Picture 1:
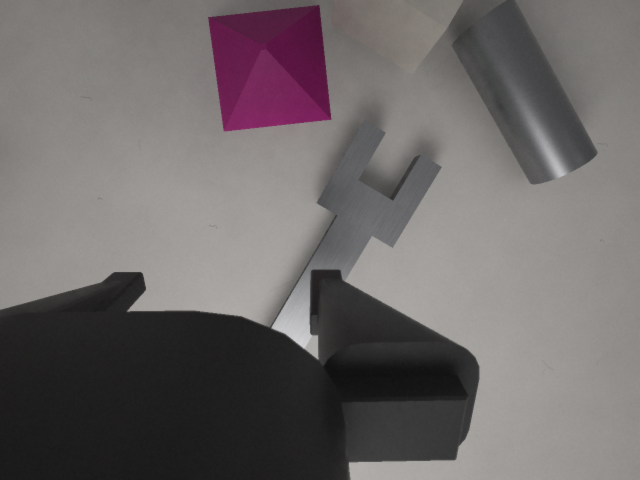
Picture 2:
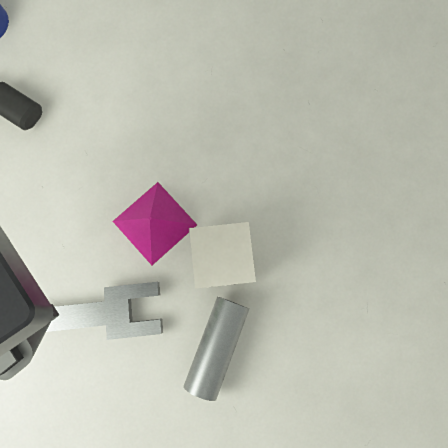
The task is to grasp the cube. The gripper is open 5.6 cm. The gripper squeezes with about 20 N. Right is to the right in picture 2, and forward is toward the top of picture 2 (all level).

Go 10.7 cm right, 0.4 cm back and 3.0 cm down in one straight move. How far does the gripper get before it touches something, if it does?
All the way
